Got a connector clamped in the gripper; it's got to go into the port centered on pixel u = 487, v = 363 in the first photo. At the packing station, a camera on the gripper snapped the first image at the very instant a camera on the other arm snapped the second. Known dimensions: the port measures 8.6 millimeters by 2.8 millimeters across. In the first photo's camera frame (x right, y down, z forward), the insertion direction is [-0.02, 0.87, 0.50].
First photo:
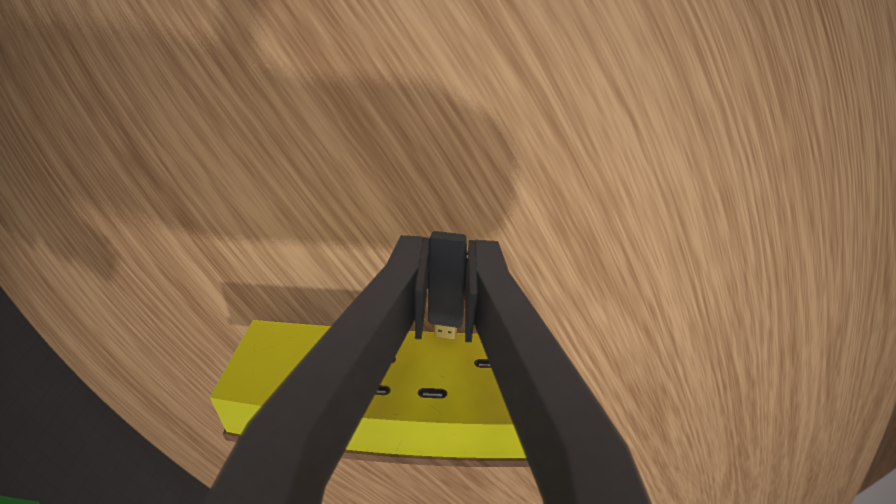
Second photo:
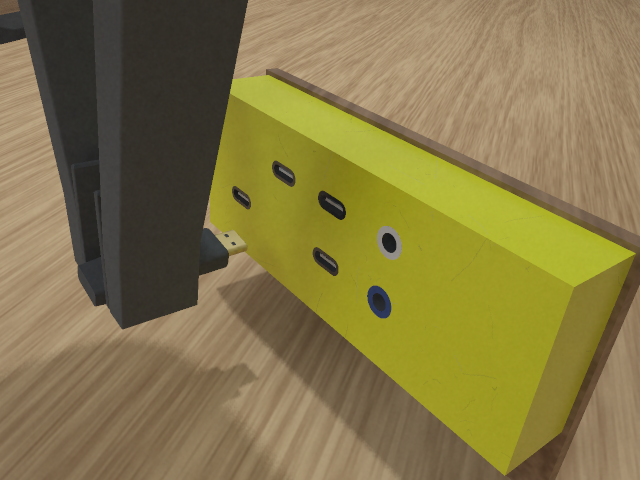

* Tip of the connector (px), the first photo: (445, 336)
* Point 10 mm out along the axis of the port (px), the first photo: (490, 344)
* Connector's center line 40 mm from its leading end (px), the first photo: (448, 241)
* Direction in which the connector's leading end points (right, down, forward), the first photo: [-0.02, 0.87, 0.50]
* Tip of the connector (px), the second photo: (240, 240)
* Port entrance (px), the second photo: (241, 197)
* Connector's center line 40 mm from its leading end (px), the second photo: (94, 283)
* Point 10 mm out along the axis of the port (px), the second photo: (211, 205)
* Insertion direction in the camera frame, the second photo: [0.78, -0.25, 0.57]
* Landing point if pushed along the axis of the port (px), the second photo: (272, 230)
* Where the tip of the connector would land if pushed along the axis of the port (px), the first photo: (444, 356)
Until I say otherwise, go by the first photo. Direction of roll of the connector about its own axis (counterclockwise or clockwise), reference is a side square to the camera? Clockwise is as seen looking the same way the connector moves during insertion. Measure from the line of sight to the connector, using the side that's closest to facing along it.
Clockwise
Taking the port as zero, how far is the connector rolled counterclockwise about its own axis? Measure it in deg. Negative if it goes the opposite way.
-10
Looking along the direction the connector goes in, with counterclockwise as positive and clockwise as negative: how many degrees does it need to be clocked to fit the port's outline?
10°
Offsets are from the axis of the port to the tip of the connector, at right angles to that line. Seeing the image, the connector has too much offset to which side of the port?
The left
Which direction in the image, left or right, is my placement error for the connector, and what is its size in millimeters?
Left, 16.6 mm
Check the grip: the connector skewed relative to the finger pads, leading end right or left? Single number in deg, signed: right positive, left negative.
2
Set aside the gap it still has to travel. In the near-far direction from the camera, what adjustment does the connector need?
Move it nearer the camera.
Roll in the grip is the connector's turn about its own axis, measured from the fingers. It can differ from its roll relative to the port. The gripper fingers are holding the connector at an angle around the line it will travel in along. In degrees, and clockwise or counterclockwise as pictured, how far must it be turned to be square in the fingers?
10 degrees, counterclockwise
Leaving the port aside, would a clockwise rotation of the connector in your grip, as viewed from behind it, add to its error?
Yes
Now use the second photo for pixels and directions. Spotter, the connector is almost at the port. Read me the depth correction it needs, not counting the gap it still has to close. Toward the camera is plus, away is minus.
-12.2 mm
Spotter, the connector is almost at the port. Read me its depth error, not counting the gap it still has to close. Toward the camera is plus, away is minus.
+12.2 mm
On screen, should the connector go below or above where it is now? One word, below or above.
above
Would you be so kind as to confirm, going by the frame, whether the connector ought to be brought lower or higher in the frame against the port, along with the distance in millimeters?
Higher, 11.5 mm
